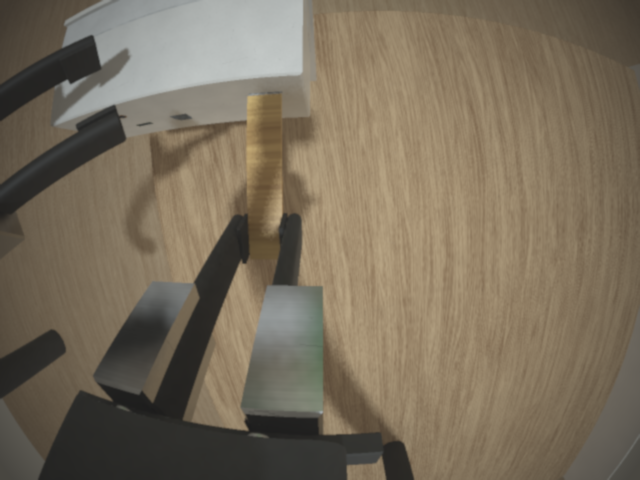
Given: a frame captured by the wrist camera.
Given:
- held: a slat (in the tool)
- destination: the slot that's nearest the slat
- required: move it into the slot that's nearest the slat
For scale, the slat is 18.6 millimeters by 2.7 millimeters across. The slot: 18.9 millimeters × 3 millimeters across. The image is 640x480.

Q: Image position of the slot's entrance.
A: (265, 93)
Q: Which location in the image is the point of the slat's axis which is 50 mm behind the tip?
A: (264, 186)
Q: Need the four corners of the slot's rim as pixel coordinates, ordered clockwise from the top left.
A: (247, 93), (282, 91), (282, 93), (248, 95)
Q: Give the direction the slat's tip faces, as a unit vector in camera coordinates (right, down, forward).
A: [-0.01, -0.98, -0.18]
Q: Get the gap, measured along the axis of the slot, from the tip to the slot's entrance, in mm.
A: 1.3 mm
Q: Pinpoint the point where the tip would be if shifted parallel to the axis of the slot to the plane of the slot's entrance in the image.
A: (264, 93)
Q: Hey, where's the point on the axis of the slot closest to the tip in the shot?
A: (265, 95)
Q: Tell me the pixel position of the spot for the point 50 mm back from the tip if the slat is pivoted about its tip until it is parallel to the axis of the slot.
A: (264, 186)
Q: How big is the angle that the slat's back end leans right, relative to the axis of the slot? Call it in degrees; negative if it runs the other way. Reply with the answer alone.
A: 0
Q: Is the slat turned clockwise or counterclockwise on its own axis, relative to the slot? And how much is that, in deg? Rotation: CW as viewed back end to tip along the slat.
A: 0 degrees
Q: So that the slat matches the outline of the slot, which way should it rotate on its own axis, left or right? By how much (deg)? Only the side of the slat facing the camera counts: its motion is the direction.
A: 0 degrees
